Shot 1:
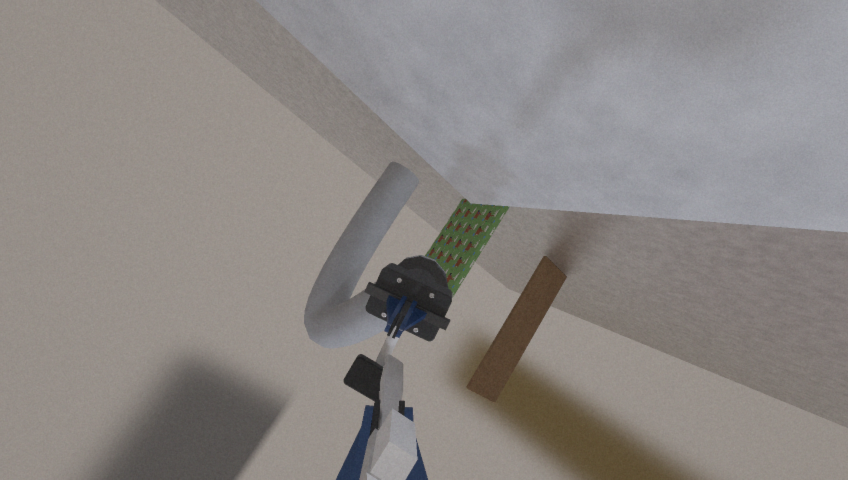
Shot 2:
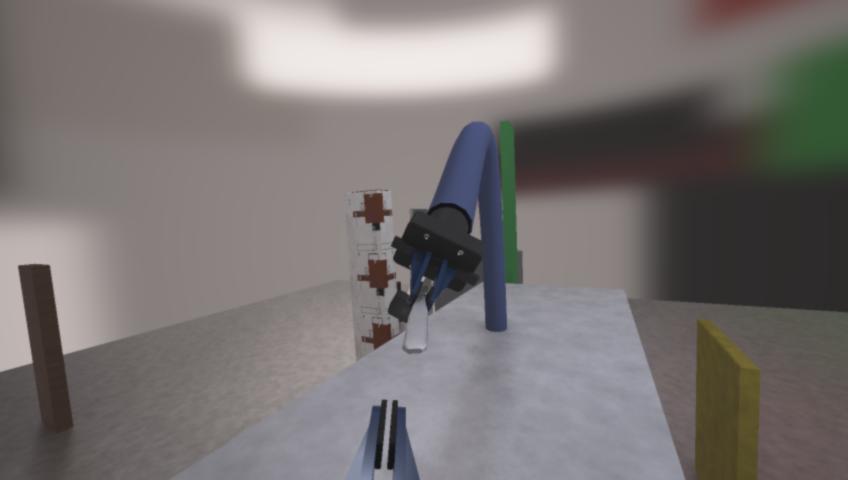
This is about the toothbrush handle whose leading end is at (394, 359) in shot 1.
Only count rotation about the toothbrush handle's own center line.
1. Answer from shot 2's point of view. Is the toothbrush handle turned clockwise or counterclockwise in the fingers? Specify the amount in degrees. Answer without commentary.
Counterclockwise, 29°
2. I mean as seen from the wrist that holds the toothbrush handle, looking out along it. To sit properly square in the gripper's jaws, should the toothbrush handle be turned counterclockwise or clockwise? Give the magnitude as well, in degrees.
Counterclockwise, 29°
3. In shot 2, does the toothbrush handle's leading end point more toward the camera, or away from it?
Toward
